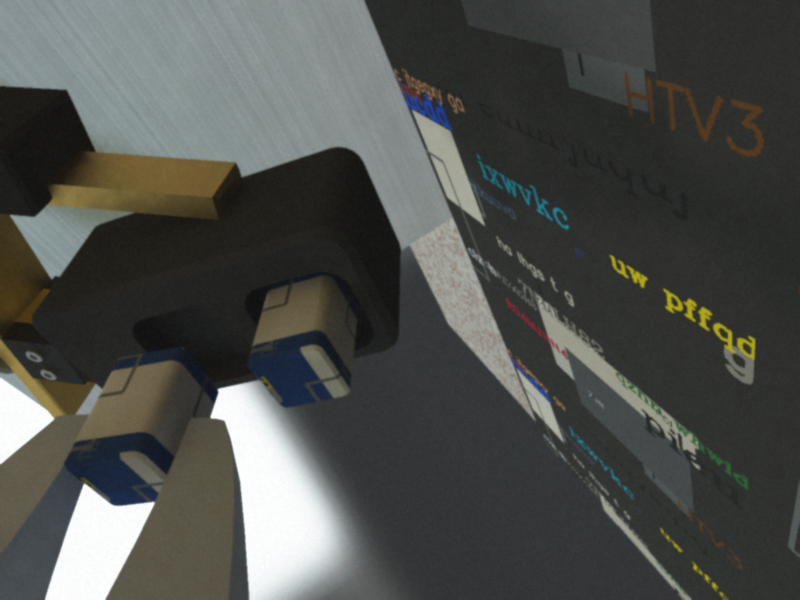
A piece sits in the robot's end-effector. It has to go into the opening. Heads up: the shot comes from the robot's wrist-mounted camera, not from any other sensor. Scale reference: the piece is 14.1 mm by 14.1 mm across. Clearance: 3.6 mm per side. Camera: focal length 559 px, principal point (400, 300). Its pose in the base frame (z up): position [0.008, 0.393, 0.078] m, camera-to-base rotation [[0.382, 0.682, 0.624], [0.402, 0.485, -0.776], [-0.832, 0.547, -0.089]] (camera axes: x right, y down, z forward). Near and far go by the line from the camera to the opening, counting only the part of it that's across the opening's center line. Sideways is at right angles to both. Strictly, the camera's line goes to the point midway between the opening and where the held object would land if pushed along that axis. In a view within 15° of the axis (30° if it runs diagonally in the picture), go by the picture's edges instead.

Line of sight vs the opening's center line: 51.2°

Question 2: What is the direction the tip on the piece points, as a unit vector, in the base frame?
[0.01, -0.89, -0.46]
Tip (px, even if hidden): (170, 375)

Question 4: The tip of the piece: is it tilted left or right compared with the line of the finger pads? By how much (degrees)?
Right, 0.6°

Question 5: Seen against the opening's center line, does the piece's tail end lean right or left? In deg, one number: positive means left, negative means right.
0.7

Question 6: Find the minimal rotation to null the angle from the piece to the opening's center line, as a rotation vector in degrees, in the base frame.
[0, 0, 0]
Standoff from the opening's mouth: 10.6 mm
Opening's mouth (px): (198, 348)
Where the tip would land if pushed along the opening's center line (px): (187, 333)

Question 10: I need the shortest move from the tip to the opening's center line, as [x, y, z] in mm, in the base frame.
[4.4, -0.4, 0.7]

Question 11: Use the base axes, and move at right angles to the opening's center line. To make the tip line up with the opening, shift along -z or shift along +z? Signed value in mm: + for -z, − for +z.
-0.7
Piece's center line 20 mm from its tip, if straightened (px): (130, 473)

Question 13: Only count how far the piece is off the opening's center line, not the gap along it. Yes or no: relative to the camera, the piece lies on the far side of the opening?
No

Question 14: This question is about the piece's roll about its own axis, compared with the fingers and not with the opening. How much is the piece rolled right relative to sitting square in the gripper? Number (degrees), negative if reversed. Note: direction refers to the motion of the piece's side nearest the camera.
-16.5
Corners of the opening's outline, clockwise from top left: (120, 325), (214, 299), (269, 369), (184, 389)
